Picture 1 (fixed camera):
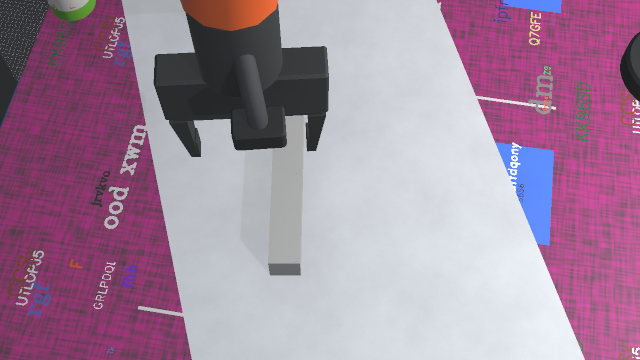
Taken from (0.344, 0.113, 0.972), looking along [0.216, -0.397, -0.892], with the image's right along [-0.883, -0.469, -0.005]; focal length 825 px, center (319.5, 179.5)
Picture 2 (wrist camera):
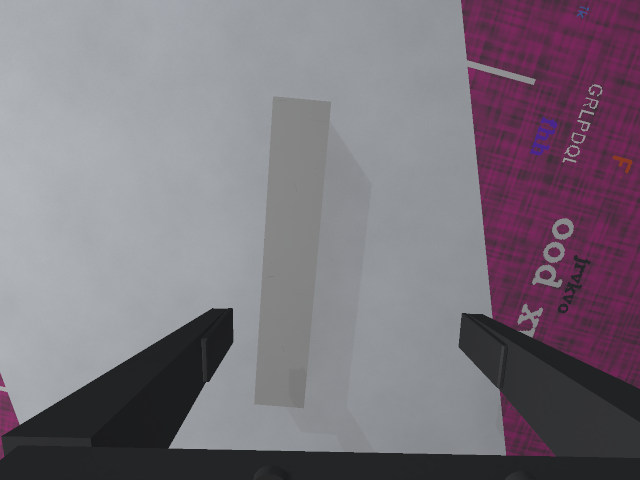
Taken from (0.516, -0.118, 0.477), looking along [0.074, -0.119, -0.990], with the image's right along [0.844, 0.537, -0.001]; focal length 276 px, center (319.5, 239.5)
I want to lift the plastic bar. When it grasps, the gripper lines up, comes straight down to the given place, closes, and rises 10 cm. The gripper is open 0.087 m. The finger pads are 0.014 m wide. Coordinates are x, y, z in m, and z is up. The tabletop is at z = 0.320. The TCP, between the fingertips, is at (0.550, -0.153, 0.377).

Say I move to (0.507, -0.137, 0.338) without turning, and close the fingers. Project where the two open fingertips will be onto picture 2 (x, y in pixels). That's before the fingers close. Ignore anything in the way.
(198, 221) and (370, 225)

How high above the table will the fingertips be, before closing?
0.018 m

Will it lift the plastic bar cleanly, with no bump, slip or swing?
Yes

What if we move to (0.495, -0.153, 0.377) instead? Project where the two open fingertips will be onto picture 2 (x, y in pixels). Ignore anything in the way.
(103, 248) and (338, 253)

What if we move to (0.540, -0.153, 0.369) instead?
(217, 303) and (428, 307)

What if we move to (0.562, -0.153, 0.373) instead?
(262, 335) and (477, 339)

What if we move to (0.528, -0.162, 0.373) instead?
(177, 311) and (395, 316)
